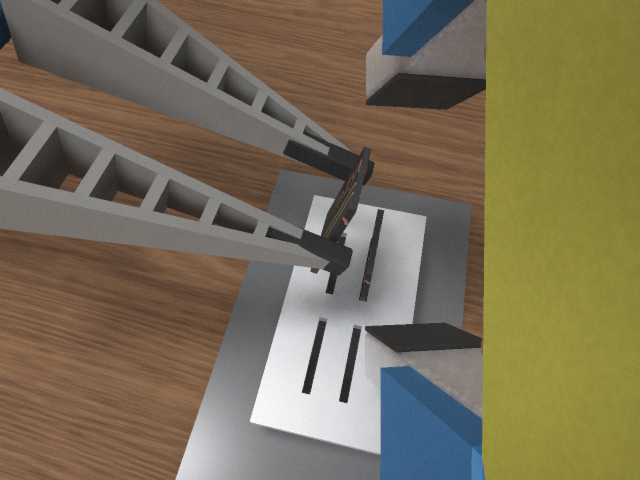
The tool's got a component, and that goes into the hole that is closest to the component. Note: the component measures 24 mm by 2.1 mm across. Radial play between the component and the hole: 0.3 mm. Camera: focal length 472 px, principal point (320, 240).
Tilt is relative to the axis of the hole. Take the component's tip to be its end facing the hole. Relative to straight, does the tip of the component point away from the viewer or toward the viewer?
toward
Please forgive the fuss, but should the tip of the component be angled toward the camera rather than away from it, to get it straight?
No
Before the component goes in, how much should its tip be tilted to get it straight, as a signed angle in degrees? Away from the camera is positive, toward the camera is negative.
+6°
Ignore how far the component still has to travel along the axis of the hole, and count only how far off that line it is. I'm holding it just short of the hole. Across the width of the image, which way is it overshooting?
To the left.
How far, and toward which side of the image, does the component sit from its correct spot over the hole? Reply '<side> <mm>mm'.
left 5.2mm
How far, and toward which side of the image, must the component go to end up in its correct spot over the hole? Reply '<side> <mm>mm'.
right 5.2mm
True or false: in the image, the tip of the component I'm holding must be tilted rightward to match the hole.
True
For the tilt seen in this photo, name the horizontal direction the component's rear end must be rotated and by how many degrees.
Left, 17°
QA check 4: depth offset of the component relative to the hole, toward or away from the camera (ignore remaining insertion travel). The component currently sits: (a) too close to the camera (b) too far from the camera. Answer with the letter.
a
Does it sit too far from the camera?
No.
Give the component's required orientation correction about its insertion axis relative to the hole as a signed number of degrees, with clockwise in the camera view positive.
-2°
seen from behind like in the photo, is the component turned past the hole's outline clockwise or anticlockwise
clockwise
